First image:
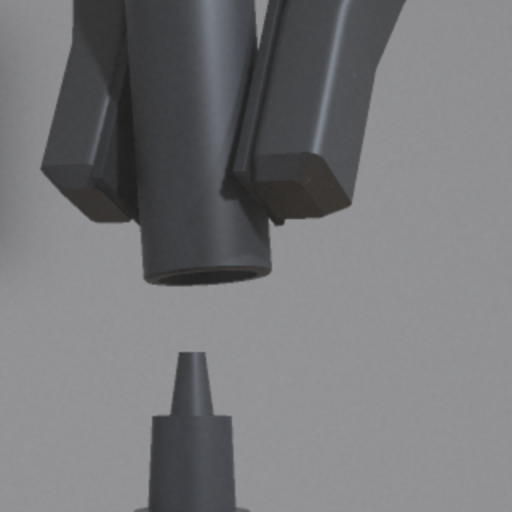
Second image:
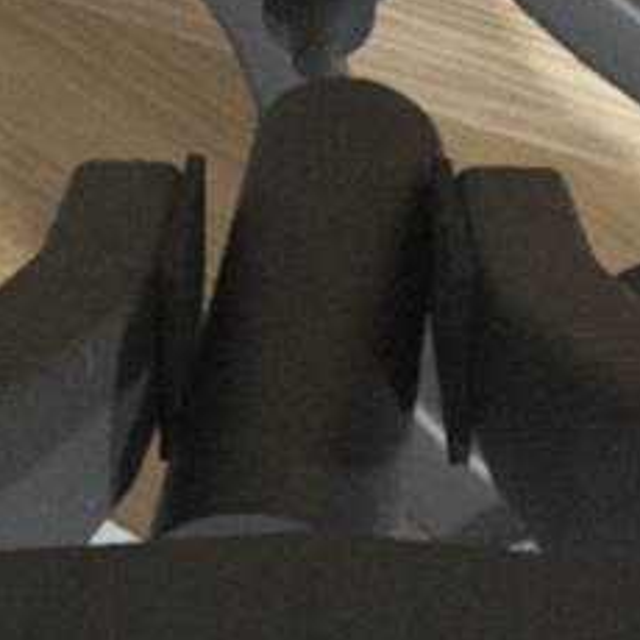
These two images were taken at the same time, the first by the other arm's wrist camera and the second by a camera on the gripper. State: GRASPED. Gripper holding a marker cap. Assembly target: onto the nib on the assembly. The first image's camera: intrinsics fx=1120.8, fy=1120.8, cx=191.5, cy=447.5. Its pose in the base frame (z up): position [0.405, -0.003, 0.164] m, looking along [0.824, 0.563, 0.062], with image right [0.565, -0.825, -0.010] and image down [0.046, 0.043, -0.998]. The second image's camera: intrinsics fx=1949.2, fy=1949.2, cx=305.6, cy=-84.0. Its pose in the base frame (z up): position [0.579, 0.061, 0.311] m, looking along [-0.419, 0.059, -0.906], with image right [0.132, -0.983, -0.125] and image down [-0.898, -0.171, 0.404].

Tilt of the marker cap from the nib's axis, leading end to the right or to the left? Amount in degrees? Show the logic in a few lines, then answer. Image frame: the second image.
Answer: Leading end at (349, 153)
30 mm back along its center line: (290, 459)
If it were straight, that would be at (322, 453)
The difference has a component of 30.9 px to the left
At about 17.08 px/mm, that's 30.9 / 17.08 = 1.8 mm
Its back end leans asin(1.8 / 30) = 3° that way, so its leading end points to the right
Answer: 3 deg right
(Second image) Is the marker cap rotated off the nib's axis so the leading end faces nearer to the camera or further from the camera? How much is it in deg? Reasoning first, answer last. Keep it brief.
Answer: If it were straight, the marker cap would be seen about 36° from end-on
It's seen about 37° from end-on
Its back end leans 37 - 36 = 1° further from the camera, so its leading end points nearer to the camera
Answer: 1 deg nearer
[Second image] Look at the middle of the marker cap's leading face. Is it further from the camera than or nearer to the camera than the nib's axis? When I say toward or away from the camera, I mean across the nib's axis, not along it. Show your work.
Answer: The second image: leading end at (349, 153), nib at (312, 63)
The first image: leading end at (208, 277), nib at (192, 352)
Let g be the gap along the axis, d the offset away from the second image's camera, and s the offset to the right in the second image
s ≈ 3.4 mm
In the second image it looks 6.1 mm out along the axis: 0.55 g + 0.84 d - 0.02 s = 6.1
In the first image it looks 8.0 mm out along the axis: 1.0 g + 0.04 d + 0.03 s = 8.0
Solving: g = 7.8 mm, d = 2.2 mm
Answer: further
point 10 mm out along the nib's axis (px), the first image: (192, 262)
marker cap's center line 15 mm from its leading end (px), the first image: (198, 138)
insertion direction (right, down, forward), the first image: [0.00, 1.00, 0.03]
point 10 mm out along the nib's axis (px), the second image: (302, 140)
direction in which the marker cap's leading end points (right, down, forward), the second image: [0.13, -0.50, 0.86]
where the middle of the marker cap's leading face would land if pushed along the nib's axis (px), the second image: (354, 92)
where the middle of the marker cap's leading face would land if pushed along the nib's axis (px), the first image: (208, 350)
